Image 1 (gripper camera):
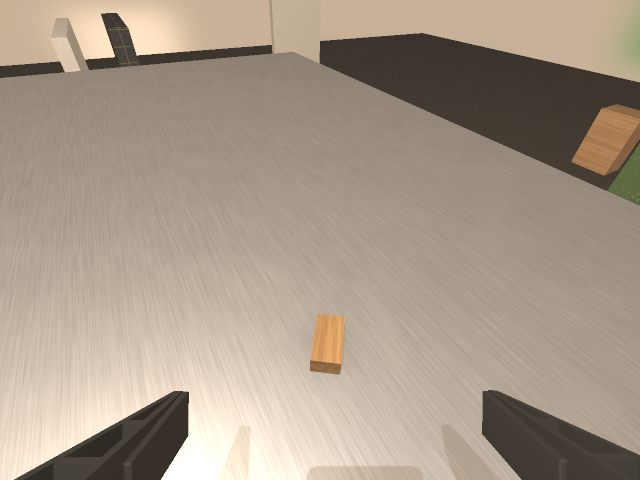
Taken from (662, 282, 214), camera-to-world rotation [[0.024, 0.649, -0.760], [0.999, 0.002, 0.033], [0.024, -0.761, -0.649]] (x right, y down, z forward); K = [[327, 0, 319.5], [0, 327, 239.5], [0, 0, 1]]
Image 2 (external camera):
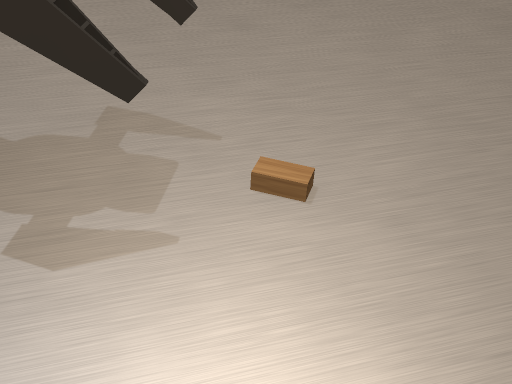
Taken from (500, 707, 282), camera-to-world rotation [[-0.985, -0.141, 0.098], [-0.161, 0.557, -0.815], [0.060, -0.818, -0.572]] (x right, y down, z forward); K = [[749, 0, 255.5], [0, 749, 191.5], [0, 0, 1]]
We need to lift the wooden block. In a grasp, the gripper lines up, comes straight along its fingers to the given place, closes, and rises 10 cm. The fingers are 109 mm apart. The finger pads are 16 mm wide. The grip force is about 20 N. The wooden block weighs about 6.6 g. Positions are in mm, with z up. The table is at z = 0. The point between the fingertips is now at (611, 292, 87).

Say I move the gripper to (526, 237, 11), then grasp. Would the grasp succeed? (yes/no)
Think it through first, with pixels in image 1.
Open fingertips: (169, 333) and (323, 333)
Their height above the table: 11 mm
Way in: a finger hits the wooden block at (330, 351).
Answer: no

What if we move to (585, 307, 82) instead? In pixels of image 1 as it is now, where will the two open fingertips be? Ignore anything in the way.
(242, 354) and (487, 354)
